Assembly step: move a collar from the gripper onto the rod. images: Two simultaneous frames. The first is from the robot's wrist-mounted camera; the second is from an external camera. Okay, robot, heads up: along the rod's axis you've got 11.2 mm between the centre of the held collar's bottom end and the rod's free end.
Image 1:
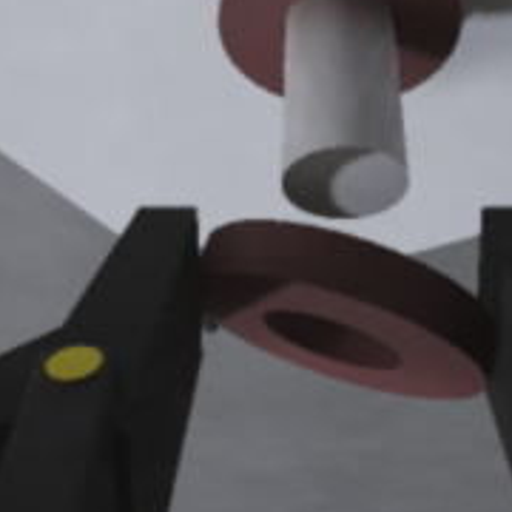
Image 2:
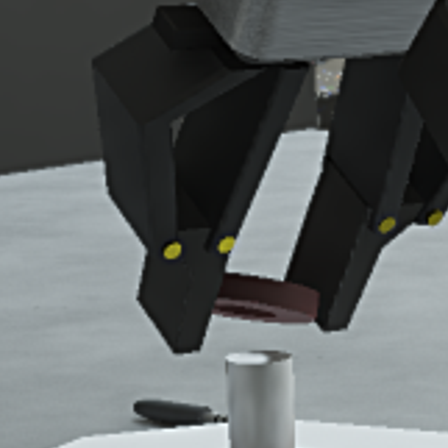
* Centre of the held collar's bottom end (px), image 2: (241, 310)
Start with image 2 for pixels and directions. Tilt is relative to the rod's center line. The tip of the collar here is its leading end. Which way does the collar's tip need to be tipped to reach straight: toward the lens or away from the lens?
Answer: Away from the lens, by 17°.
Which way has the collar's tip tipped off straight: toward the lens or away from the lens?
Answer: Toward the lens, by 17°.
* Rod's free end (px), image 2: (258, 356)
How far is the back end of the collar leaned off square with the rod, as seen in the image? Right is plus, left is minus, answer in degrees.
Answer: 10°
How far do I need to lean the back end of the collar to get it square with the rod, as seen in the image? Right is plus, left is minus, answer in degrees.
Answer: -10°
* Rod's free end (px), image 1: (345, 185)
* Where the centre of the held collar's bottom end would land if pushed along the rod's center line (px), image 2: (243, 352)
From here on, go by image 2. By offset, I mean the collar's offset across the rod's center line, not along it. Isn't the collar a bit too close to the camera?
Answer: No
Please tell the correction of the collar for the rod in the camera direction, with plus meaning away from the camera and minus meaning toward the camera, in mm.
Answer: -6.5 mm
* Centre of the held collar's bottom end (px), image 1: (346, 289)
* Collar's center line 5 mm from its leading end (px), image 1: (335, 326)
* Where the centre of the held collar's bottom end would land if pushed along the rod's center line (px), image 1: (344, 215)
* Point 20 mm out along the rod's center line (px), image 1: (349, 328)
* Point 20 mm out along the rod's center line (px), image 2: (255, 280)
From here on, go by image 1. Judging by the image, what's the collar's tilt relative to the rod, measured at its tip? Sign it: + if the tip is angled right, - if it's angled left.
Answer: 18°
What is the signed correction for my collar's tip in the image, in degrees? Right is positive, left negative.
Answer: -18°
